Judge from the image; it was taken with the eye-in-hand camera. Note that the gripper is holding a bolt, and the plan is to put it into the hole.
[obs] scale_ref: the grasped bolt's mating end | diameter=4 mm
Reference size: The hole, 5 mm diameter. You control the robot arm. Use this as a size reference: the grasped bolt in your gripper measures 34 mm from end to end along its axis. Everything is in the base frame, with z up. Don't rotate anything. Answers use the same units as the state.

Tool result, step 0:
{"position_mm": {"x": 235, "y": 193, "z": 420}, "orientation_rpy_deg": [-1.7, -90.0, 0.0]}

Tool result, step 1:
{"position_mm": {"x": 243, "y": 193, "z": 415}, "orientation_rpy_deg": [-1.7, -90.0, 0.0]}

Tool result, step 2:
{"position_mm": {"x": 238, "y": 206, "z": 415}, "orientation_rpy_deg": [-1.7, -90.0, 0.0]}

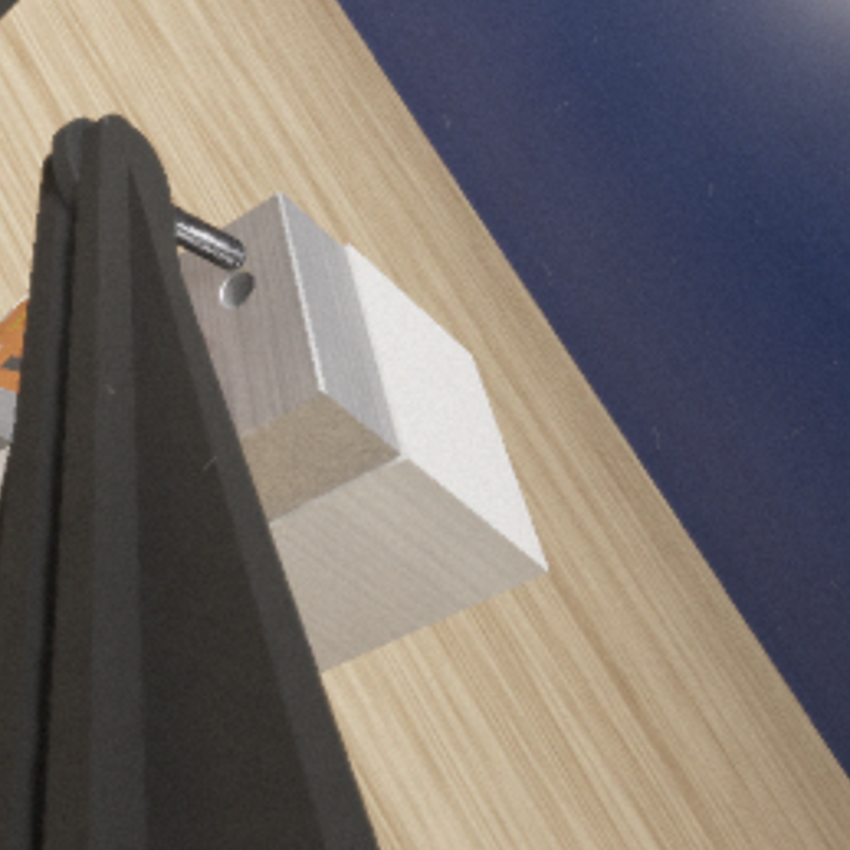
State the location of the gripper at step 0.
{"x": 235, "y": 193, "z": 420}
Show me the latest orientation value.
[-1.7, -90.0, 0.0]
